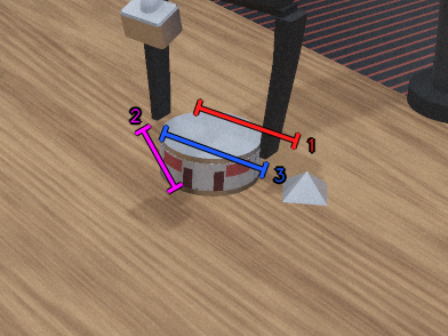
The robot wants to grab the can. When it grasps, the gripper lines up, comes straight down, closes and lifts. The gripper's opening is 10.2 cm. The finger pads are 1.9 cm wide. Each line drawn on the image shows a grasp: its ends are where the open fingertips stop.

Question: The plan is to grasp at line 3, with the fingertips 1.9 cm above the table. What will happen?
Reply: It's held firmly, and lifts cleanly.
